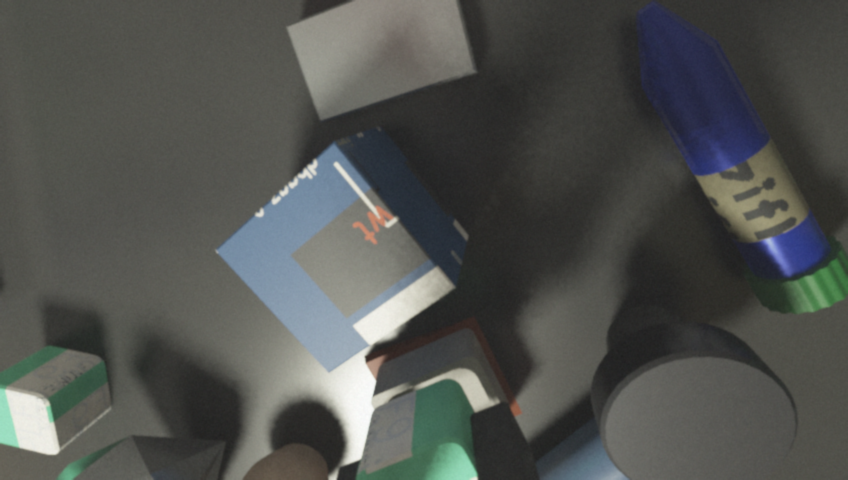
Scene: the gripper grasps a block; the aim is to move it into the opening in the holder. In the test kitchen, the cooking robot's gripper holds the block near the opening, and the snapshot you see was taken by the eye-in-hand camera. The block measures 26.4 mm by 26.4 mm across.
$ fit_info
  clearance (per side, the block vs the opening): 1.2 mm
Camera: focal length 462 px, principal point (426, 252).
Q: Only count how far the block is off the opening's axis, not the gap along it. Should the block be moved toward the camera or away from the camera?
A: away from the camera
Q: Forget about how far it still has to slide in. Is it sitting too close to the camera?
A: Yes
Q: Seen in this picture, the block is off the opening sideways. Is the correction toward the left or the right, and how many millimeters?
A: Toward the right, 4.1 mm
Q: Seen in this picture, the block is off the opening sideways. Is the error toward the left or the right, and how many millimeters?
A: Toward the left, 4.1 mm
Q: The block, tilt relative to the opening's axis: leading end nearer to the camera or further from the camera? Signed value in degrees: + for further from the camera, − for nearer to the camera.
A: 1
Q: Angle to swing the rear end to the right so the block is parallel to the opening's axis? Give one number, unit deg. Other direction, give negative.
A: 0
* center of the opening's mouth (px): (445, 423)
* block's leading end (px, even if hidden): (431, 430)
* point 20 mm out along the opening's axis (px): (447, 473)
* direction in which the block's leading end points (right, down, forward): [0.03, -0.27, 0.96]
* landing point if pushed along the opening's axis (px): (431, 409)
